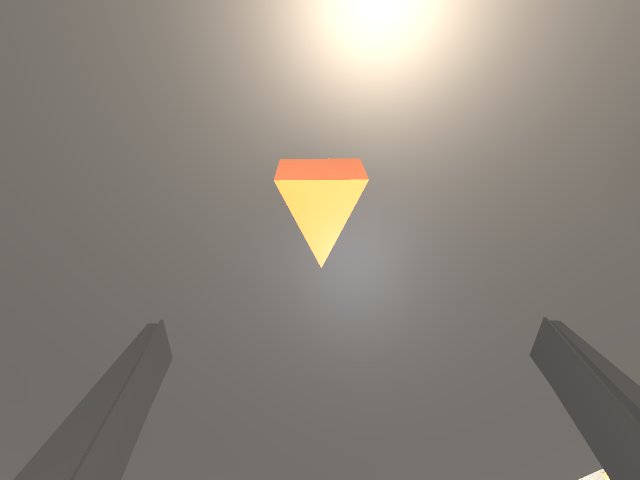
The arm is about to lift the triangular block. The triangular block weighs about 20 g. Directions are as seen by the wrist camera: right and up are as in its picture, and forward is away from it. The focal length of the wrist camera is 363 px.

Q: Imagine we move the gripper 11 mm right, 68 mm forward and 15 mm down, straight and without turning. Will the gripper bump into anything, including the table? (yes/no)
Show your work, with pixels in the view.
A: Path of the gripper's tip: (353, 337) to (364, 331)
Height above the table: 97 mm to 44 mm
Nothing is in the way.
Answer: no

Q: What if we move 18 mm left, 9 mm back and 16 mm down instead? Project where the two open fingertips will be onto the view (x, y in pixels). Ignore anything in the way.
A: (68, 424) and (480, 419)

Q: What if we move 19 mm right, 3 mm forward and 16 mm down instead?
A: (246, 398) and (600, 394)

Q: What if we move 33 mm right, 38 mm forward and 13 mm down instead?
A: (307, 346) and (565, 344)

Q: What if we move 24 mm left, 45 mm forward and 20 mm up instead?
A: (154, 252) and (401, 251)

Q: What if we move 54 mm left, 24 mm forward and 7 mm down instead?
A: (25, 340) and (320, 337)

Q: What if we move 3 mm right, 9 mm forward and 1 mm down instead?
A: (194, 333) and (527, 330)

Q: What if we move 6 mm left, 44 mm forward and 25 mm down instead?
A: (202, 375) and (449, 372)

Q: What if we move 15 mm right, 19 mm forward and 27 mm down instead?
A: (243, 410) and (546, 407)
